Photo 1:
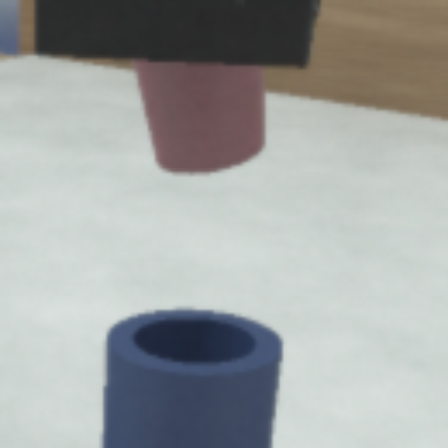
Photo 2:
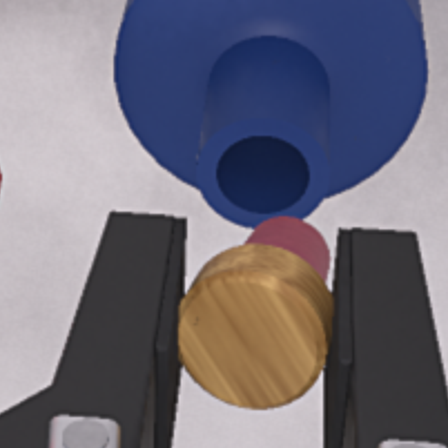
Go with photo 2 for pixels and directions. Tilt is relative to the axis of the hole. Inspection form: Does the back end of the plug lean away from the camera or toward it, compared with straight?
The back end leans 10.7° toward the camera.
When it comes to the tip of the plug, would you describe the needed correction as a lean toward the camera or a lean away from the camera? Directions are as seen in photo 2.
Toward
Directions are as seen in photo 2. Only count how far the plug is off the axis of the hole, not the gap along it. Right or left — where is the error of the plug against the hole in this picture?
Right
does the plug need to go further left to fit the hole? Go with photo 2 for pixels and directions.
yes
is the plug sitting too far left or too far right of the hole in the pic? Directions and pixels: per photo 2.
too far right
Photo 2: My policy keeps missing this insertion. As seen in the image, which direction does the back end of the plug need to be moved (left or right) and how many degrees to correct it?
Right, 10.3 degrees
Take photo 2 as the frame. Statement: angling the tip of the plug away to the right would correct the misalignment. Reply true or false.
false
